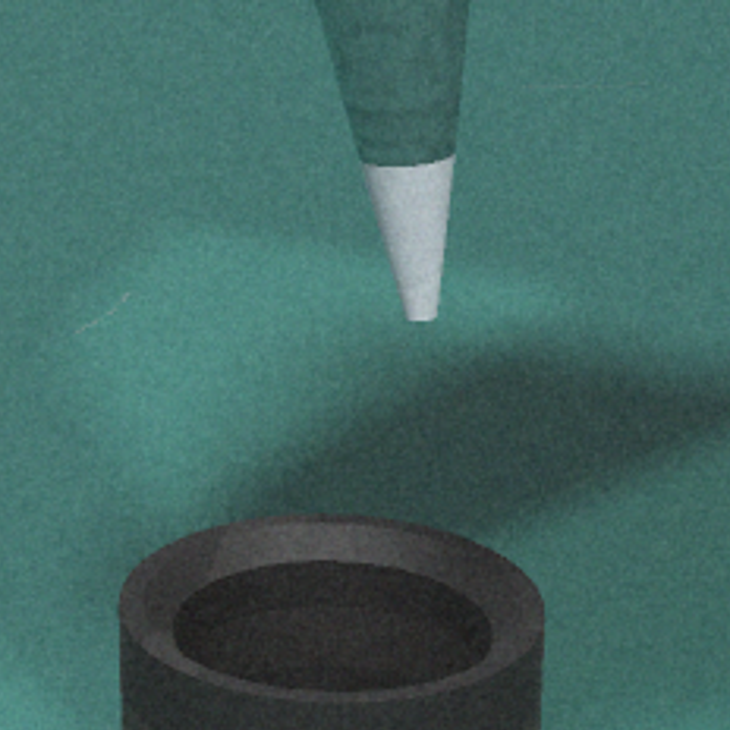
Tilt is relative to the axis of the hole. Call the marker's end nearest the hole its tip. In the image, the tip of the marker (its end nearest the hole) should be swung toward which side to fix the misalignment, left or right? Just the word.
left

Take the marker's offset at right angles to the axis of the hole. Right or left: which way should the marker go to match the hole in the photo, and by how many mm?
Left, 4.3 mm

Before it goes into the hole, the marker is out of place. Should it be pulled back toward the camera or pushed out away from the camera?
Pulled back

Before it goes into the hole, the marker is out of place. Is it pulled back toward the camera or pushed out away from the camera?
Pushed out

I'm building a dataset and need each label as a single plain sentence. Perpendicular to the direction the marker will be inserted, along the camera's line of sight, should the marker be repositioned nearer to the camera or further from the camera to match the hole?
It should be repositioned nearer to the camera.

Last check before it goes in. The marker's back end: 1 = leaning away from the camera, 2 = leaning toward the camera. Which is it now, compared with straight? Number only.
1

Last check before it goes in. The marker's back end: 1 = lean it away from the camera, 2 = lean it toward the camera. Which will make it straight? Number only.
2
